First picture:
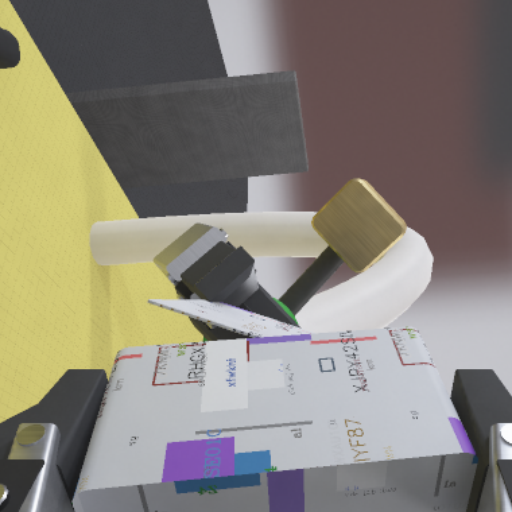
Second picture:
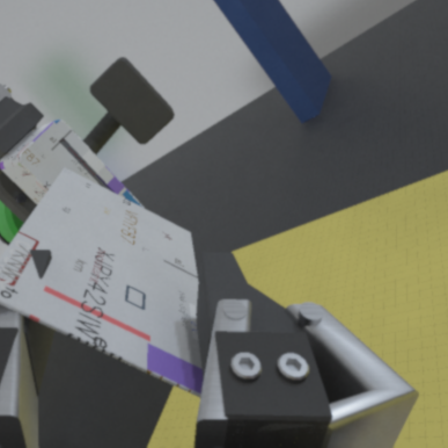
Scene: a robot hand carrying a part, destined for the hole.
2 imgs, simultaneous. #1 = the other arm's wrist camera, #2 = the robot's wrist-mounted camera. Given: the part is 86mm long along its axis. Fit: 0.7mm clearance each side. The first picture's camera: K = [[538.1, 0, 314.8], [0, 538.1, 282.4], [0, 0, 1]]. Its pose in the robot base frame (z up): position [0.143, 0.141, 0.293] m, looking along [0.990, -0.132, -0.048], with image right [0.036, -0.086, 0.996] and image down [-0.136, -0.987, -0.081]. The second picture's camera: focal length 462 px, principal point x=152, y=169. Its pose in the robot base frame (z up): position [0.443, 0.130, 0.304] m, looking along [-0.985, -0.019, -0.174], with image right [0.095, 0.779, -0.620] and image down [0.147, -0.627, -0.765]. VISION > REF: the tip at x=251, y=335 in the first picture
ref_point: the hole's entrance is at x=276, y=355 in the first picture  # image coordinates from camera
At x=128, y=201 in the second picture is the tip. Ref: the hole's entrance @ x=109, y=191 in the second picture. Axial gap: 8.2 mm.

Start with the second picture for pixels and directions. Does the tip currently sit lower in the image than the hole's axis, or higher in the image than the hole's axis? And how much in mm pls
3.7 mm lower

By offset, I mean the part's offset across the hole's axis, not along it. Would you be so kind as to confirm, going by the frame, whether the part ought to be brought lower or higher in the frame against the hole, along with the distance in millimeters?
Higher, 3.7 mm

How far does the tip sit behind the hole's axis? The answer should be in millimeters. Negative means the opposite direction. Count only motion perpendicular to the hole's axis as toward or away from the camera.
4.1

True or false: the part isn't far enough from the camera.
False

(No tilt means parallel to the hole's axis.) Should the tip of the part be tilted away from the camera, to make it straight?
No

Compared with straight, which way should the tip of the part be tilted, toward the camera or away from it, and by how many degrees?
Toward the camera, 29°

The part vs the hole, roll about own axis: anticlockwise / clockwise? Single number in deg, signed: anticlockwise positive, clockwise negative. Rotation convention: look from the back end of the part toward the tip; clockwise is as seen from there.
20

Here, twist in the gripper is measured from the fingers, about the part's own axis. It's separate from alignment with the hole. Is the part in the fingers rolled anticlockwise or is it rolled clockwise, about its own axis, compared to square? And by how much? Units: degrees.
28 degrees clockwise
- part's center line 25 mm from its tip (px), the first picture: x=262, y=330
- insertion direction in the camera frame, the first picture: [0.12, 0.53, -0.84]
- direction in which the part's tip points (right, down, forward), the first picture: [-0.01, -0.04, -1.00]
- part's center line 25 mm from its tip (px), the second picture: x=123, y=227
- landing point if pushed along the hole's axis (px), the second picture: x=119, y=200
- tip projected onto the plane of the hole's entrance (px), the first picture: x=252, y=357
